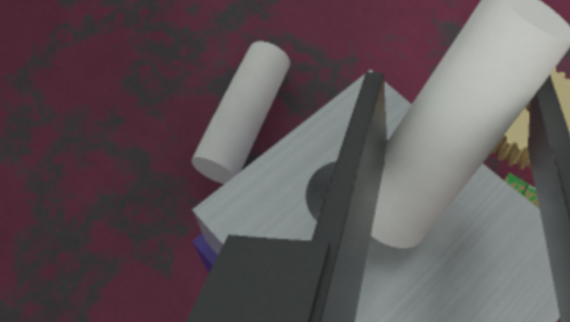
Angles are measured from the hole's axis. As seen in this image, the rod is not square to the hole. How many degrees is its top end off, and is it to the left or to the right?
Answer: 18 degrees, to the right
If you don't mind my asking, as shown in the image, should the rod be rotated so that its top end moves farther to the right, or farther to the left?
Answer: Its top end should move 18° farther to the left.
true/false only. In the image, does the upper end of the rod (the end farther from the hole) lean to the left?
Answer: false
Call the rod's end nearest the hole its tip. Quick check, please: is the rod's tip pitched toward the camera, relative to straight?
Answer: Yes
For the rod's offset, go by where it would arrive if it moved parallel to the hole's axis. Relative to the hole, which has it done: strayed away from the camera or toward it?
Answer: toward
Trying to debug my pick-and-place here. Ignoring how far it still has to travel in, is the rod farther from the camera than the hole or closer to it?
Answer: Closer
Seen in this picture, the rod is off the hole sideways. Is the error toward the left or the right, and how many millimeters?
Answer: Toward the right, 11 mm
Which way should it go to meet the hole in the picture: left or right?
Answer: Left
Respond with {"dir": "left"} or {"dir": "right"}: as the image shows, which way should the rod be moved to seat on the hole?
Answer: {"dir": "left"}
